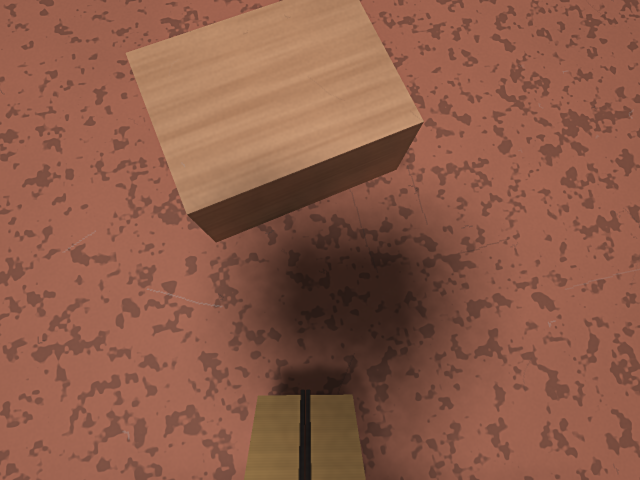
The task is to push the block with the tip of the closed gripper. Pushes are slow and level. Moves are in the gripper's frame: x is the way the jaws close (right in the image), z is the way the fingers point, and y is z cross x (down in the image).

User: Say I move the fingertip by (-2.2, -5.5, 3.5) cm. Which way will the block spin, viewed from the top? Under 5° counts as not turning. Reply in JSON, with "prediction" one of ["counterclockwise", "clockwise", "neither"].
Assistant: {"prediction": "clockwise"}

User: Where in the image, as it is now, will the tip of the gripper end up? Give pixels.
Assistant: (214, 130)

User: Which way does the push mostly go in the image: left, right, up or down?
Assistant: up
